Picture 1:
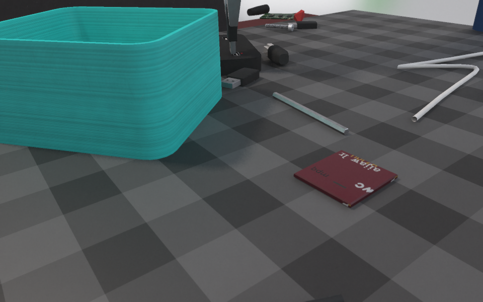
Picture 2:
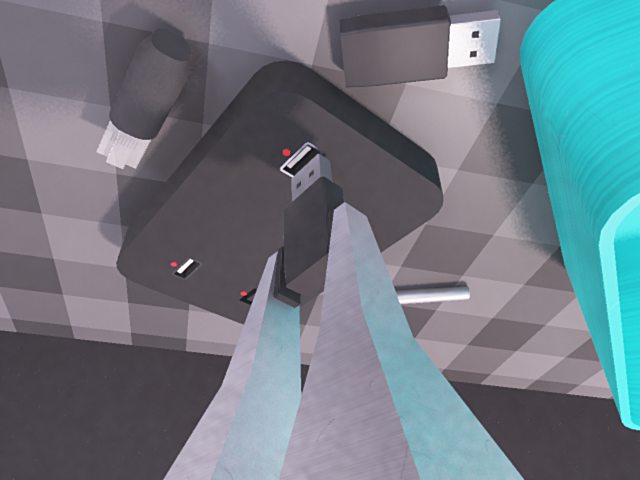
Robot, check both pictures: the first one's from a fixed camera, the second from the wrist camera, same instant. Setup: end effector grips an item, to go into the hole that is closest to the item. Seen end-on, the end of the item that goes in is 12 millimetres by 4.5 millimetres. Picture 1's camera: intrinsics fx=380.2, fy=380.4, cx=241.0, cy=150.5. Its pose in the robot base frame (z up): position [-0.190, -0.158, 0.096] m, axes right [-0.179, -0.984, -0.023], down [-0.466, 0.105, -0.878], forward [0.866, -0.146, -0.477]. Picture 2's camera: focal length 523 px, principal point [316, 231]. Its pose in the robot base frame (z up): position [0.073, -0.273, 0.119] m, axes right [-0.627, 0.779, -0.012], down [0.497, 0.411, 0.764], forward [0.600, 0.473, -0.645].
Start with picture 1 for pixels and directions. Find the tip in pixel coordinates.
[232, 52]

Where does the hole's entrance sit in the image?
[236, 53]

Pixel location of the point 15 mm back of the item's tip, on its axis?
[232, 35]

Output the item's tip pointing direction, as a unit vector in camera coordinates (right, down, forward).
[0.03, 0.84, 0.55]

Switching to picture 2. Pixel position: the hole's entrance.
[301, 160]

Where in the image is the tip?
[310, 169]

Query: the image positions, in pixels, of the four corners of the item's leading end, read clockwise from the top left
[290, 178], [318, 152], [330, 160], [302, 185]

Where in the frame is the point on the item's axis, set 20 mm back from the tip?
[313, 220]

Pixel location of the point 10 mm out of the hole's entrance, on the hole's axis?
[300, 185]

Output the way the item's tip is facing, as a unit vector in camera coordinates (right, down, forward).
[-0.05, -0.73, 0.68]

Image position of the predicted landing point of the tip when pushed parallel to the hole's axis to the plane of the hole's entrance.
[310, 164]

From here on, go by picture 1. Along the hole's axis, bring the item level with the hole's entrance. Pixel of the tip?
[232, 54]

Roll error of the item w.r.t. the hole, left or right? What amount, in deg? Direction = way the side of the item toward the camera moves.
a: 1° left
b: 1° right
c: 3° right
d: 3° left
d

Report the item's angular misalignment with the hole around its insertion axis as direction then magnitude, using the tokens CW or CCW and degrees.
CW 3

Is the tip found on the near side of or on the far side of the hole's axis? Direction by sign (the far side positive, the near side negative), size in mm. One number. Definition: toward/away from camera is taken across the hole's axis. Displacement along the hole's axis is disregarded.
-0.9

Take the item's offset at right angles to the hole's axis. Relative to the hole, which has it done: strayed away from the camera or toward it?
toward

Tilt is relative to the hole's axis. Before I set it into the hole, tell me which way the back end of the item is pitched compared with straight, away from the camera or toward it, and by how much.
Toward the camera by 5°

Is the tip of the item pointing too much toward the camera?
No

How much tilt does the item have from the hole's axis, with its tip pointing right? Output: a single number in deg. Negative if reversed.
1

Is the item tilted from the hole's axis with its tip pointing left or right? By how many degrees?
1° right

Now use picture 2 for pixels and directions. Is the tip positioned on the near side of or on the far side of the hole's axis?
far side

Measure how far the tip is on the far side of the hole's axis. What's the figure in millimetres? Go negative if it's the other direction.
1.5

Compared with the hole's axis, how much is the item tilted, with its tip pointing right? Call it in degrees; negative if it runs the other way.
-4

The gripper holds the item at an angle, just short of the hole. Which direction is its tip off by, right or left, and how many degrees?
Left, 4 degrees

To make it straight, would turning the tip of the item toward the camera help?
Yes

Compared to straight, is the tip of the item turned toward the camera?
No
